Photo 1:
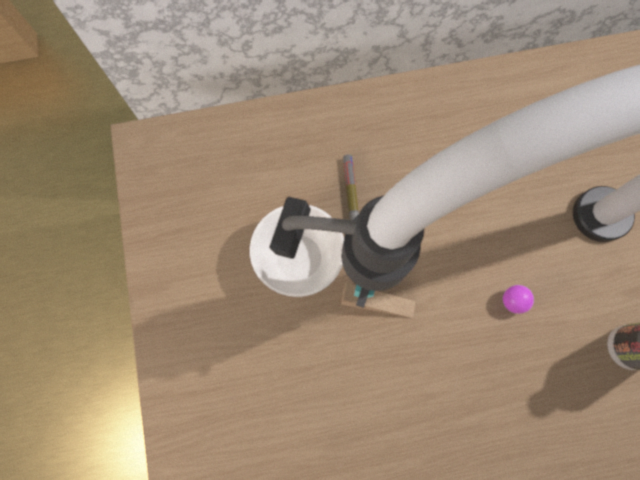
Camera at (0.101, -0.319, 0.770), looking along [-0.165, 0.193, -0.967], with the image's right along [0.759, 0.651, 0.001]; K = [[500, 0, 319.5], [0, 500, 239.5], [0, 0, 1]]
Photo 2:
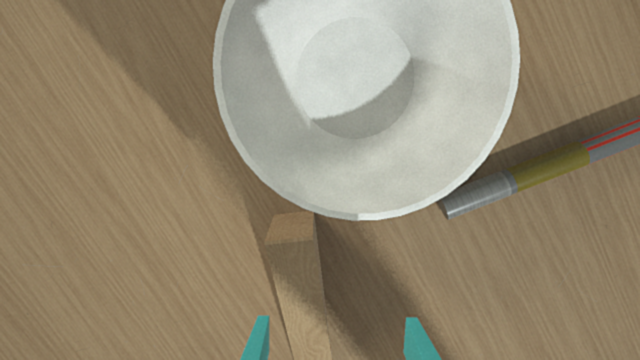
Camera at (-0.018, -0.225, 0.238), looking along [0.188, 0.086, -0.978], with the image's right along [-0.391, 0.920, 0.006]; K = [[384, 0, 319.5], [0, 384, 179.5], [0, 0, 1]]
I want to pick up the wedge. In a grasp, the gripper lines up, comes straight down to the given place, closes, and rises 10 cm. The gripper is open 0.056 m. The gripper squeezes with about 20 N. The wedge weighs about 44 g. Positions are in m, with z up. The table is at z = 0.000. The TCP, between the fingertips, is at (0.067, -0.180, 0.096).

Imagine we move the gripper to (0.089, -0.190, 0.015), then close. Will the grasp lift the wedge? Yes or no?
Yes
